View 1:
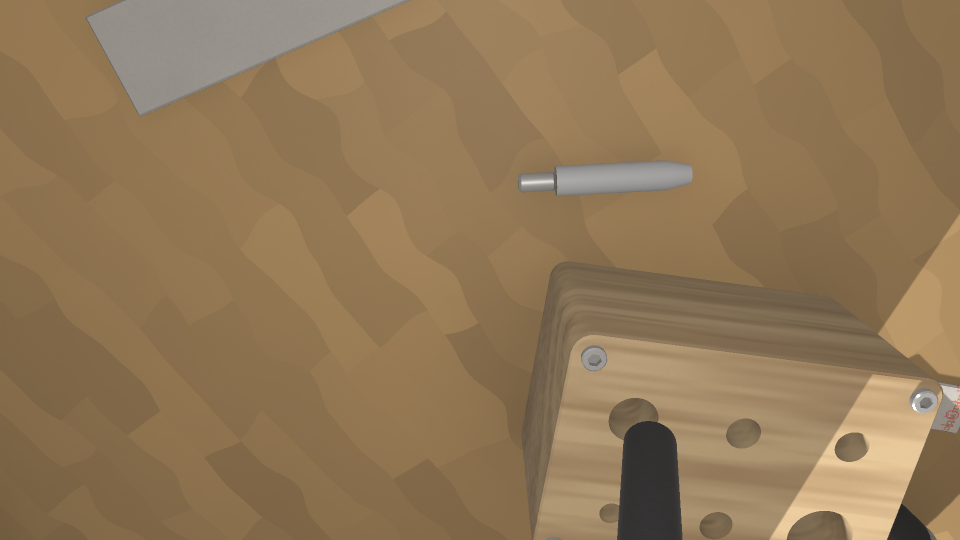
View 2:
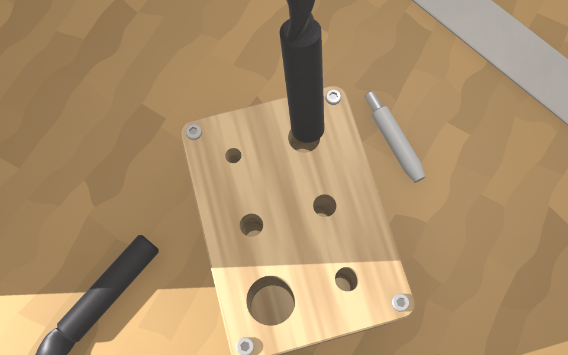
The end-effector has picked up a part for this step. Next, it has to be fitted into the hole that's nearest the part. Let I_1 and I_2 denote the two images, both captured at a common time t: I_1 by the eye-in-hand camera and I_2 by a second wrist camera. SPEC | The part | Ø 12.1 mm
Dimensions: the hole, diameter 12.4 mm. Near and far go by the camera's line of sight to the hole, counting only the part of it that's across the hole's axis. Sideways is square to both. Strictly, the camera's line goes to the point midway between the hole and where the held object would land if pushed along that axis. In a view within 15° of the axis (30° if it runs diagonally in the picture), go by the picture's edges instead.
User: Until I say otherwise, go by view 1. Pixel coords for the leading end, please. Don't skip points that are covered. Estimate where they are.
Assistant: (649, 441)
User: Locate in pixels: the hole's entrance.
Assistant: (633, 419)
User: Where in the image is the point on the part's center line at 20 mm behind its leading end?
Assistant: (649, 492)
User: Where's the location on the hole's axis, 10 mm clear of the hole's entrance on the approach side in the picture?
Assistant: (642, 442)
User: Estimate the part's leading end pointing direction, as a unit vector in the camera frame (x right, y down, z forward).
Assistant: [0.22, -0.31, 0.93]
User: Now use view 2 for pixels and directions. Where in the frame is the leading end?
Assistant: (308, 130)
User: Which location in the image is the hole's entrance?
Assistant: (304, 137)
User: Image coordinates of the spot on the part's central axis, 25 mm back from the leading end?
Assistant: (304, 88)
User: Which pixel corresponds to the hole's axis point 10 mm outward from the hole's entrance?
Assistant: (304, 127)
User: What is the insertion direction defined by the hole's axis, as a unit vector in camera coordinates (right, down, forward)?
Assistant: [0.00, 0.30, 0.95]
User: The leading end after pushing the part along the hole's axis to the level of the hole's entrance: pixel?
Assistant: (307, 140)
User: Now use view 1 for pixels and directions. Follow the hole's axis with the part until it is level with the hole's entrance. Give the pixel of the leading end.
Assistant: (640, 418)
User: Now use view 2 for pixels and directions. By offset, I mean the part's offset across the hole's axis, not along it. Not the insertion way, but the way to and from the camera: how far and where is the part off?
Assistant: 1.3 mm too close to the camera
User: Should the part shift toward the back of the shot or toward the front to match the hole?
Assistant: Toward the back
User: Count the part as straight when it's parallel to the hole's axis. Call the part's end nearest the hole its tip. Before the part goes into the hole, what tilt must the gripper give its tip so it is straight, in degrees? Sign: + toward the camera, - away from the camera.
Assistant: -11°
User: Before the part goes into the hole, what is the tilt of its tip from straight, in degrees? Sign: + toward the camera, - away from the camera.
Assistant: +11°
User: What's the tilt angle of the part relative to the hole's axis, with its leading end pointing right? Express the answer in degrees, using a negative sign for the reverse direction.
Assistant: 5
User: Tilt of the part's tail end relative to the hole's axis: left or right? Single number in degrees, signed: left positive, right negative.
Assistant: 5
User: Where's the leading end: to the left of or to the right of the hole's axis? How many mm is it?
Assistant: 1.2 mm right
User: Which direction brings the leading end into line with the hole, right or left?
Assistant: Left
